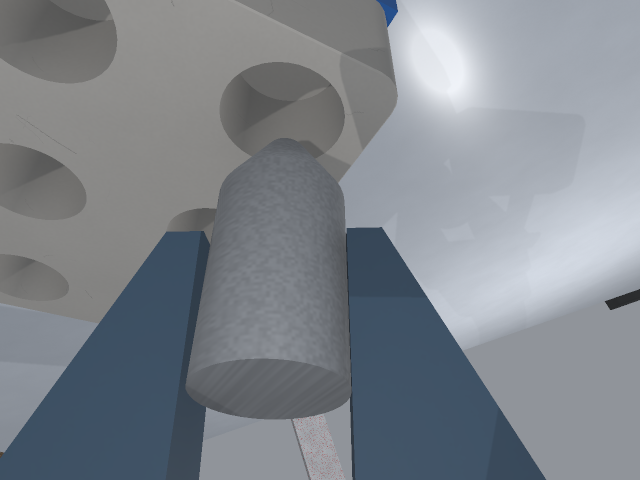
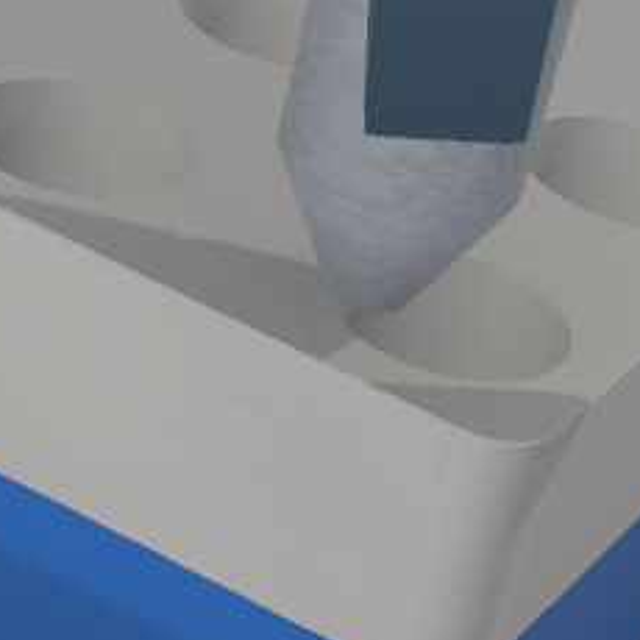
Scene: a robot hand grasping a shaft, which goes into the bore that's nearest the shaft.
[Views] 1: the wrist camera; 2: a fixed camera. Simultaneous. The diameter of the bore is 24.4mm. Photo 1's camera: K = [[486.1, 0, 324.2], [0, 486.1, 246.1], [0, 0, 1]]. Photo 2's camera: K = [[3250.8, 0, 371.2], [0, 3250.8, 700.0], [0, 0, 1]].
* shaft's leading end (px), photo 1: (285, 152)
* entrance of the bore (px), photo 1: (282, 118)
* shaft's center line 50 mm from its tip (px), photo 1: (270, 385)
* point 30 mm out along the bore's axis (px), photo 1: (273, 239)
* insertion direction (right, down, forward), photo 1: [0.00, -0.80, 0.61]
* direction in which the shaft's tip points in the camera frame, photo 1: [0.00, -0.80, 0.61]
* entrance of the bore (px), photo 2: (450, 313)
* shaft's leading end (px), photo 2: (367, 291)
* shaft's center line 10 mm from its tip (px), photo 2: (390, 200)
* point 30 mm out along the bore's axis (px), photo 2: (527, 33)
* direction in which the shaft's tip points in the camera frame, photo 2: [-0.22, 0.78, 0.58]
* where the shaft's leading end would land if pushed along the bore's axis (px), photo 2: (365, 296)
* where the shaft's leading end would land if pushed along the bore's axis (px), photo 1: (285, 151)

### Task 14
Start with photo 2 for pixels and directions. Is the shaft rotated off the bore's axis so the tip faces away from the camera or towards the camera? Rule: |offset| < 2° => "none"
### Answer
none

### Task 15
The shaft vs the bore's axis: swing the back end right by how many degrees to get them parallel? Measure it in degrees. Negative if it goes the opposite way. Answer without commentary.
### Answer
0.0

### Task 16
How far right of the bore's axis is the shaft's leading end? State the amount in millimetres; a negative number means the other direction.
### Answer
-8.3

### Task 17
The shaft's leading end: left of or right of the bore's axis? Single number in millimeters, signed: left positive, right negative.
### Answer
+8.3

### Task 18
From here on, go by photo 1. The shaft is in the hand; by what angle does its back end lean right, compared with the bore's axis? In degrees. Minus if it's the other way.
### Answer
0.0
